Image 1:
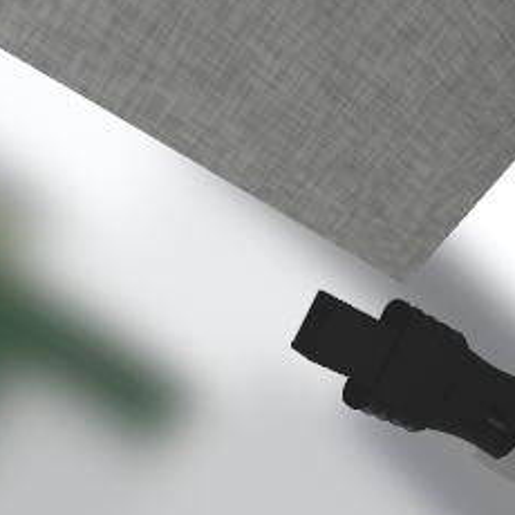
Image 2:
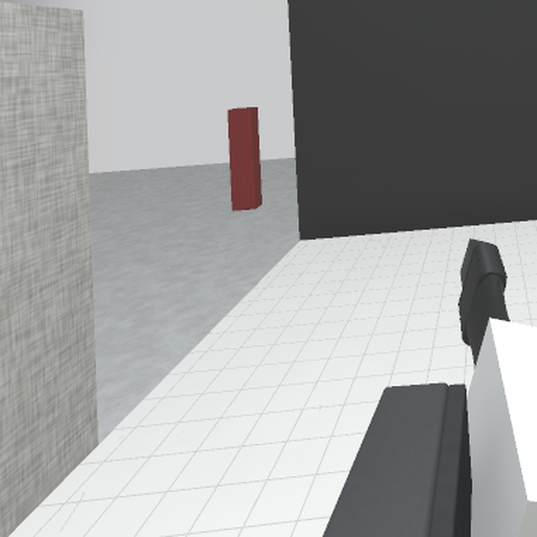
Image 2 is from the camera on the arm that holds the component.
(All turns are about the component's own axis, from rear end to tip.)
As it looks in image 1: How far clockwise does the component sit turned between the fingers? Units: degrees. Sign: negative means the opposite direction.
-20

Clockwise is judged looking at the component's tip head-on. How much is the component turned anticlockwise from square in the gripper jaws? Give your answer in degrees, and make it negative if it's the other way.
20

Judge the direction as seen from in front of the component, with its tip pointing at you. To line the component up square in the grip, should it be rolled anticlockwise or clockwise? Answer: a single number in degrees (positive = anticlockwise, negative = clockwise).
-20

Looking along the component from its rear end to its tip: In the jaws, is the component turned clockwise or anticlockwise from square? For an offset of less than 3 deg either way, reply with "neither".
Clockwise

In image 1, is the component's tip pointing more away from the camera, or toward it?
Toward
